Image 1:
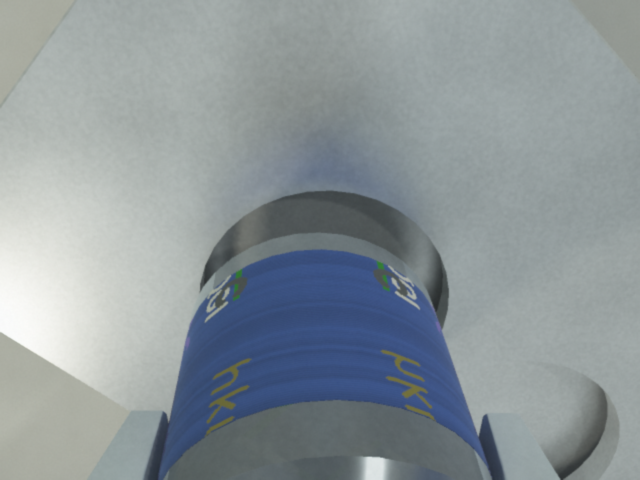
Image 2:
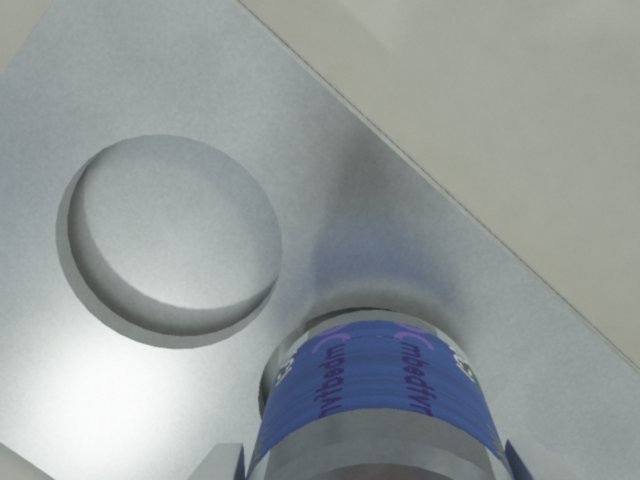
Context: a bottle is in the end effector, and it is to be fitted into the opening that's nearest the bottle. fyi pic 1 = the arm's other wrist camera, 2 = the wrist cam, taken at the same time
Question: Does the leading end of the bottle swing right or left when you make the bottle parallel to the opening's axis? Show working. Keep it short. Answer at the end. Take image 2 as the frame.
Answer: Leading end at [374, 403]
20 mm back along its center line: [376, 464]
If it were straight, that would be at [380, 470]
The difference has a component of 3.5 px left
At about 5.98 px/mm, that's 3.5 / 5.98 = 0.6 mm
Its back end leans asin(0.6 / 20) = 2° that way, so its leading end points right
So: left
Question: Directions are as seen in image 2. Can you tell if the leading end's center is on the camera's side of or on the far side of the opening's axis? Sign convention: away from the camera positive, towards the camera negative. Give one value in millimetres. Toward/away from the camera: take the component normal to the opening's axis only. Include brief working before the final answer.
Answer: Image 2: leading end at [374, 403], opening at [363, 403]
Image 1: leading end at [312, 331], opening at [324, 305]
Let g be the gap along the axis, d the offset away from image 2's camera, and s the offset to the right in image 2
s ≈ 2.2 mm
In image 2 it looks 0.2 mm out along the axis: 0.55 g + 0.84 d - 0.01 s = 0.2
In image 1 it looks 4.3 mm out along the axis: 0.54 g - 0.84 d + 0.03 s = 4.3
Solving: g = 4.1 mm, d = -2.4 mm
So: -2.4
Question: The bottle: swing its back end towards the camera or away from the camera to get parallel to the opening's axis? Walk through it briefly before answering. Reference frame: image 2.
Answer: Leading end at [374, 403]
20 mm back along its center line: [376, 464]
If it were straight, that would be at [380, 470]
The difference has a component of 6.0 px towards the camera
At about 4.96 px/mm, that's 6.0 / 4.96 = 1.2 mm
Its back end leans asin(1.2 / 20) = 3° that way, so its leading end points away from the camera
So: away
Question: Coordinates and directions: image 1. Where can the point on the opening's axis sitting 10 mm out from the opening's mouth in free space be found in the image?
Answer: [326, 340]
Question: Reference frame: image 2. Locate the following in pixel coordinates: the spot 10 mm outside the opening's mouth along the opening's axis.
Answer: [365, 432]
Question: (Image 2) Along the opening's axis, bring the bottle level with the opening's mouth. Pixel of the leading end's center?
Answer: [373, 391]
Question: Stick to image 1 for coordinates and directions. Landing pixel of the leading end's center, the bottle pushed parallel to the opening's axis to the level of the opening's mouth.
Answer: [312, 318]
